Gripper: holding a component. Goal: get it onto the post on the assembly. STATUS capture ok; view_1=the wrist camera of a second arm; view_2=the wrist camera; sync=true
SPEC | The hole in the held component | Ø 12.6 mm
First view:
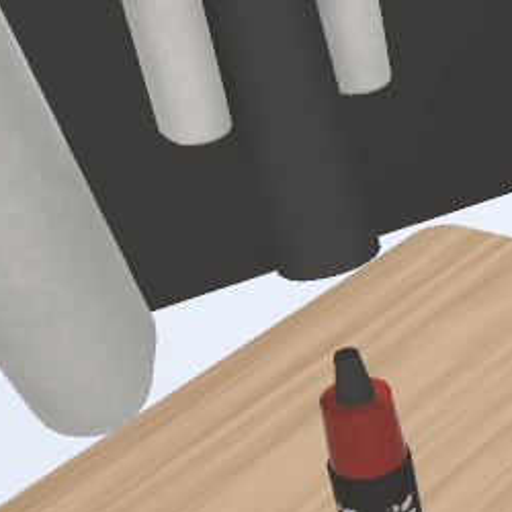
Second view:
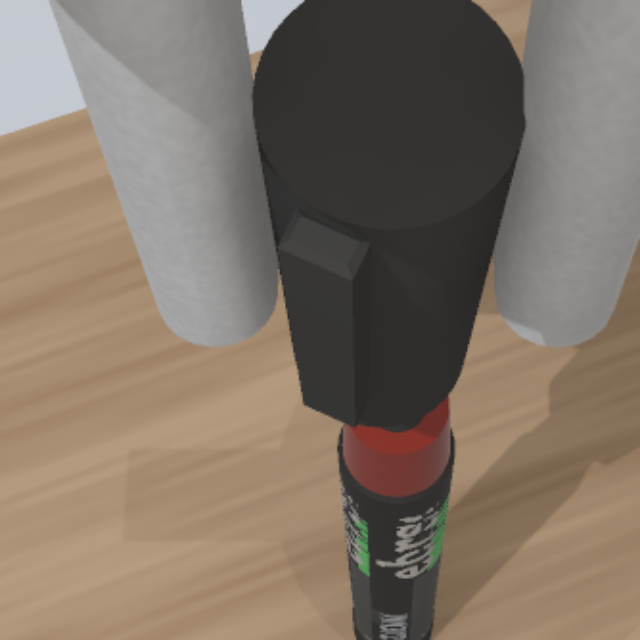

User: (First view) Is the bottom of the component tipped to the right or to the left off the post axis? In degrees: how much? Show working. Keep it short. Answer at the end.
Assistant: Bottom at x=329, y=260
30 mm back along its center line: x=264, y=34
If it were straight, that would be at x=282, y=38
The difference has a component of 16.5 px to the left
At about 7.97 px/mm, that's 16.5 / 7.97 = 2.1 mm
Its top leans asin(2.1 / 30) = 4° that way, so its bottom points to the right
So: right, 4°
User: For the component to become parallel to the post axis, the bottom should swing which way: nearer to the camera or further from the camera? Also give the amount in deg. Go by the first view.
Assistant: further, 8°
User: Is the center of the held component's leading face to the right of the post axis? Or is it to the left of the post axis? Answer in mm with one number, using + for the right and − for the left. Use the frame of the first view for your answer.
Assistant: +0.4
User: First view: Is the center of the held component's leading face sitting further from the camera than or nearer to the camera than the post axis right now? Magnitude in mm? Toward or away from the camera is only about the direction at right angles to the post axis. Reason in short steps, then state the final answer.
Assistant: The first view: bottom at x=329, y=260, post at x=346, y=353
The second view: bottom at x=379, y=344, post at x=397, y=375
Let g be the gap along the axis, d the offset away from the first view's camera, and s the offset to the right in the first view
s ≈ 0.4 mm
In the first view it looks 13.0 mm out along the axis: 0.88 g + 0.48 d = 13.0
In the second view it looks 2.6 mm out along the axis: 0.43 g - 0.85 d + 0.29 s = 2.6
Solving: g = 12.8 mm, d = 3.6 mm
So: further, 3.6 mm
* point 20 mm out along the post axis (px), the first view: x=318, y=223
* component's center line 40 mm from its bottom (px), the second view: x=389, y=111
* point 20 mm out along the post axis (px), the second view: x=399, y=268
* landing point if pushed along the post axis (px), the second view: x=380, y=405
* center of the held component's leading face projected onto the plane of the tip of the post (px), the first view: x=346, y=341
